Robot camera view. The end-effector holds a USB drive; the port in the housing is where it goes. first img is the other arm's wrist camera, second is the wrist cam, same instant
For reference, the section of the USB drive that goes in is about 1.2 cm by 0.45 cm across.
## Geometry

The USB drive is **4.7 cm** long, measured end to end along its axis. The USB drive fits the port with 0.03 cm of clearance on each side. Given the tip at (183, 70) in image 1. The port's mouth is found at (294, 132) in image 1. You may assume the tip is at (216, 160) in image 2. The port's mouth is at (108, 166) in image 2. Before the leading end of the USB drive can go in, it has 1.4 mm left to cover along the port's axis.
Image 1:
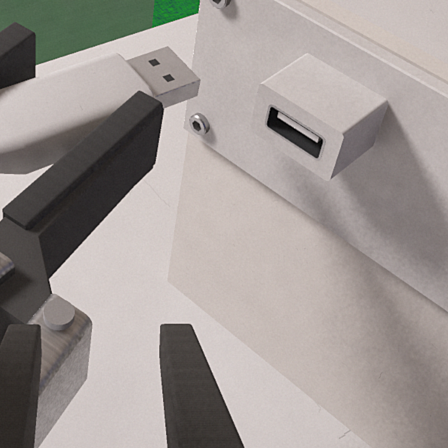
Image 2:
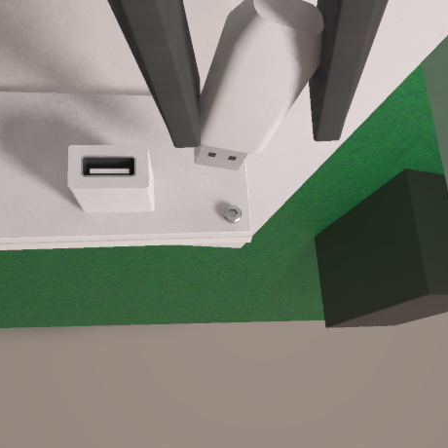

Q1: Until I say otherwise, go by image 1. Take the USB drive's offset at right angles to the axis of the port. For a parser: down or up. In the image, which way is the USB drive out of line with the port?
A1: up
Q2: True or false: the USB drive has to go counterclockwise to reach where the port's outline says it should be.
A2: True.
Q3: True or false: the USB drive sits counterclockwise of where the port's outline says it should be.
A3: False.
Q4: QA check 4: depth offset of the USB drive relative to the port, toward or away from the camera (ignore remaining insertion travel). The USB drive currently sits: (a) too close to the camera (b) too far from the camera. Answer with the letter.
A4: b
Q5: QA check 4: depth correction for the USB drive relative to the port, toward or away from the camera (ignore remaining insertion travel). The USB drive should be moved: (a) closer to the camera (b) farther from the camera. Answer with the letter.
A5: a
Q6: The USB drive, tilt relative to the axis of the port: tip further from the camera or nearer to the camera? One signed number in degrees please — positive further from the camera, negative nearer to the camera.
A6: -6.6
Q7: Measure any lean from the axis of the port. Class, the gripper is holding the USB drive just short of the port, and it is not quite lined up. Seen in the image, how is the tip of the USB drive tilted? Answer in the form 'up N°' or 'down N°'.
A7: down 10.5°
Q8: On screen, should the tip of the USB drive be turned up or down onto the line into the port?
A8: up
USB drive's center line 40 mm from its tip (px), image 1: (7, 133)
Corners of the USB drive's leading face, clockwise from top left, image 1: (168, 45), (201, 79), (198, 96), (165, 62)
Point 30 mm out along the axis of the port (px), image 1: (187, 209)
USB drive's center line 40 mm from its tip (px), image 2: (274, 42)
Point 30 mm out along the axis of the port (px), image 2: (76, 81)
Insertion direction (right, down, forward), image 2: [-0.15, 0.24, 0.96]
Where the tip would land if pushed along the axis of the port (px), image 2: (215, 163)
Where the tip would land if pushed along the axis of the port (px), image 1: (187, 67)
